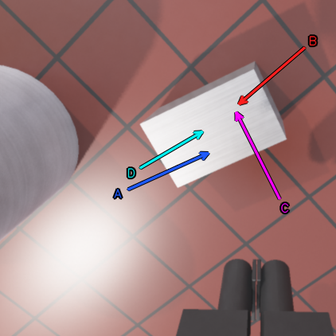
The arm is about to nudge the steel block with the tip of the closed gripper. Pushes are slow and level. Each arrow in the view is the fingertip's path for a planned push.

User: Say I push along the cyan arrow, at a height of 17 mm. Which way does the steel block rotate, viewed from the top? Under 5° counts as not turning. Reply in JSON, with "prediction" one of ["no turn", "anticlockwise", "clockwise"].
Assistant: {"prediction": "no turn"}
